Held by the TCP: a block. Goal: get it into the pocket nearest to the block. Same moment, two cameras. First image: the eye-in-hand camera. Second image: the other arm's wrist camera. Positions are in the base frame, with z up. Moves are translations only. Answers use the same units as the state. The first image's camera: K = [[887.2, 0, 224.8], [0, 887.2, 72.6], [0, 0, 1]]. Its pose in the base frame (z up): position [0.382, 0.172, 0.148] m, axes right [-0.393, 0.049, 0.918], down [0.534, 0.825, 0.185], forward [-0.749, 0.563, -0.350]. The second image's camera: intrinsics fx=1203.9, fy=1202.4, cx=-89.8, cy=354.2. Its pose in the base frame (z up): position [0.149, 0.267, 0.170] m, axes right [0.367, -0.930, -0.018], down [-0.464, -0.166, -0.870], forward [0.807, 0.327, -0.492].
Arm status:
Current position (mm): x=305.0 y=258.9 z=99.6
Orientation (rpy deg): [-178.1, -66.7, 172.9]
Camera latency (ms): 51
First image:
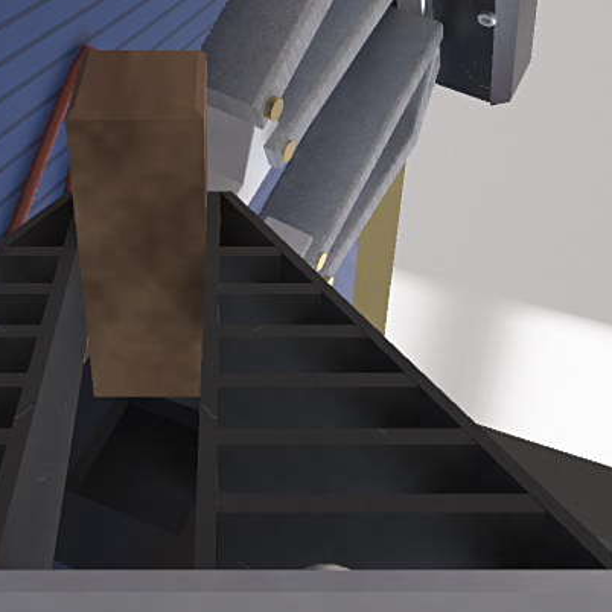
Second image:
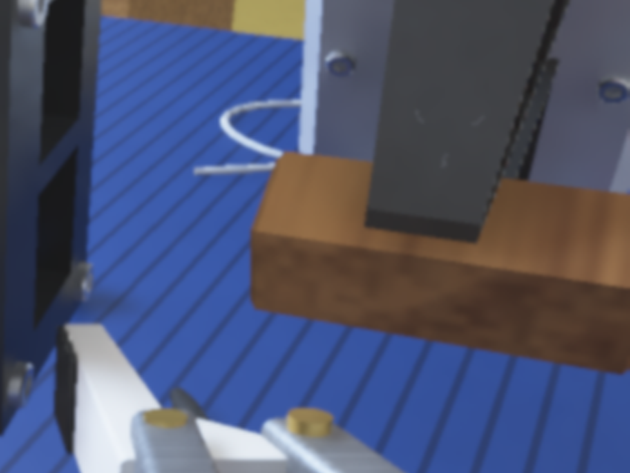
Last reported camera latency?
51 ms
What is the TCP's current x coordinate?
305.0
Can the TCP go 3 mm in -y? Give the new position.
x=305.0 y=255.9 z=99.6
